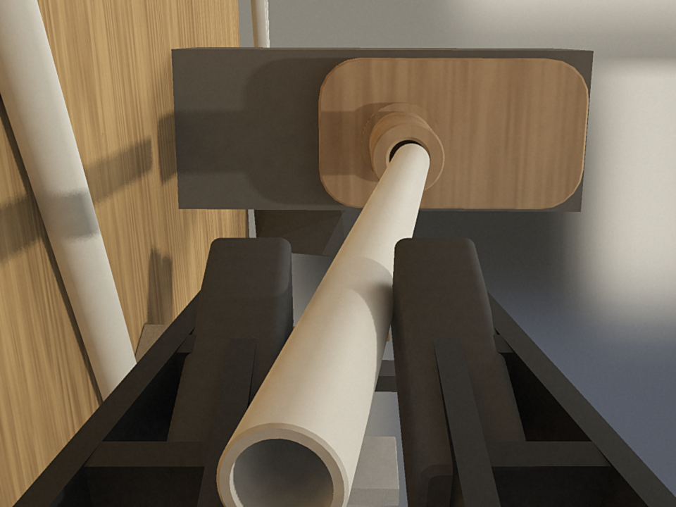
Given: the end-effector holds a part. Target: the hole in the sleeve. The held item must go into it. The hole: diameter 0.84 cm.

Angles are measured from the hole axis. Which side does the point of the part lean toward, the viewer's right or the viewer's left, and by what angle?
The viewer's right, 7°
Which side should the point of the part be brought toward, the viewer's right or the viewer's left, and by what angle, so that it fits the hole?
The viewer's left, 7°
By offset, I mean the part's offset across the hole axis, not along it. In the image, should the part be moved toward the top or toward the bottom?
Bottom
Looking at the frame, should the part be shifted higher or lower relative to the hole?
Lower
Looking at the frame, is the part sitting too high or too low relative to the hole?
Too high
